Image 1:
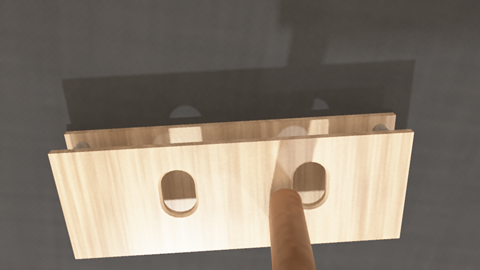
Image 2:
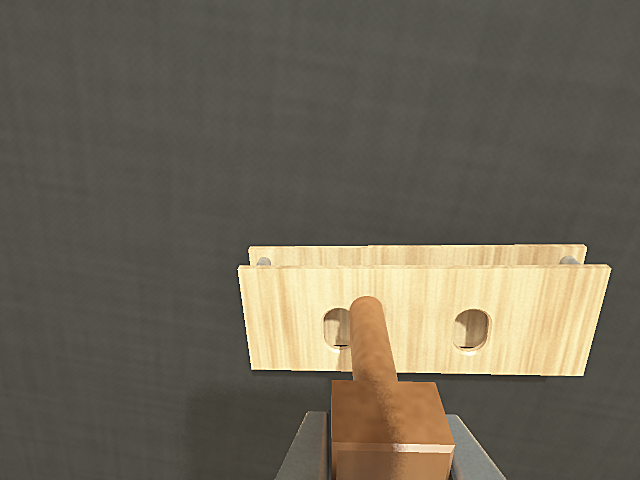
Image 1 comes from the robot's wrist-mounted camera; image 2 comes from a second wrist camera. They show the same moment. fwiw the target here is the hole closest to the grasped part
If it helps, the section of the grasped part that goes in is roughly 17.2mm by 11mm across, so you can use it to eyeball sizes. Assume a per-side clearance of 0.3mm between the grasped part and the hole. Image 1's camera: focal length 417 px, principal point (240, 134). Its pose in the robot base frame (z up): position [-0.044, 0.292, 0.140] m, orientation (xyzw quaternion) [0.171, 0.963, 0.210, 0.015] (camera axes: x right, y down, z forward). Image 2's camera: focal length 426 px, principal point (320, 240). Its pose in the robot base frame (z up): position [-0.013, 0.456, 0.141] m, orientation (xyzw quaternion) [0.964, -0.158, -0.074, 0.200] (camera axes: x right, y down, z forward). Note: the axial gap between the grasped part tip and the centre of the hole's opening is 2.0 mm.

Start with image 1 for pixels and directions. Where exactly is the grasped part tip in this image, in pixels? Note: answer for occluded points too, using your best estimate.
(284, 209)
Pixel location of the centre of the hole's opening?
(310, 185)
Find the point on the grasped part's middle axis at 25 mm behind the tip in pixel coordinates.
(291, 258)
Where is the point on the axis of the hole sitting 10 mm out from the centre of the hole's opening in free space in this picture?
(316, 202)
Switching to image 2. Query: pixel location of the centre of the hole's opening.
(339, 331)
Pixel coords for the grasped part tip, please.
(365, 316)
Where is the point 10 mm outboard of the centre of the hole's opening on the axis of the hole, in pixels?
(338, 349)
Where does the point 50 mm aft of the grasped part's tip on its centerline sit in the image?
(382, 441)
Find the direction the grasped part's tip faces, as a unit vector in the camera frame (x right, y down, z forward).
[0.02, -0.41, 0.91]
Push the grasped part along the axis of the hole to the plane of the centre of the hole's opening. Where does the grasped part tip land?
(365, 313)
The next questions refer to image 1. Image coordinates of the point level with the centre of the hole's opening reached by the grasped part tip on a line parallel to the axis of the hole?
(283, 205)
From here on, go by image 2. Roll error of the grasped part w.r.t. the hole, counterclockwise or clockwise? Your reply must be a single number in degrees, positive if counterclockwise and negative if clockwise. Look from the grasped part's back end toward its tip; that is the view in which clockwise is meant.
-3
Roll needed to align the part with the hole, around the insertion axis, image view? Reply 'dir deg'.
ccw 3
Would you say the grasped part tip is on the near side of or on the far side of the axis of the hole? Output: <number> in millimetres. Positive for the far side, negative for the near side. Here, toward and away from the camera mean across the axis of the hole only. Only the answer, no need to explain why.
-8
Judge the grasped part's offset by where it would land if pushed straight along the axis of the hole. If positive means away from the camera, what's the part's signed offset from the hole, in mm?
-8 mm
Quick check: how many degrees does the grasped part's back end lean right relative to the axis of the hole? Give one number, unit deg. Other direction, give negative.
4
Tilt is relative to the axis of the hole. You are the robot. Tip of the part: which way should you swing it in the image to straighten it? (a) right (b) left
a
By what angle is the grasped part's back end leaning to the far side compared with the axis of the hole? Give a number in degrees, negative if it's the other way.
0
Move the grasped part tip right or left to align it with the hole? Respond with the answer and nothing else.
Left
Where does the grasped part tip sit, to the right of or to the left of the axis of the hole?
Right
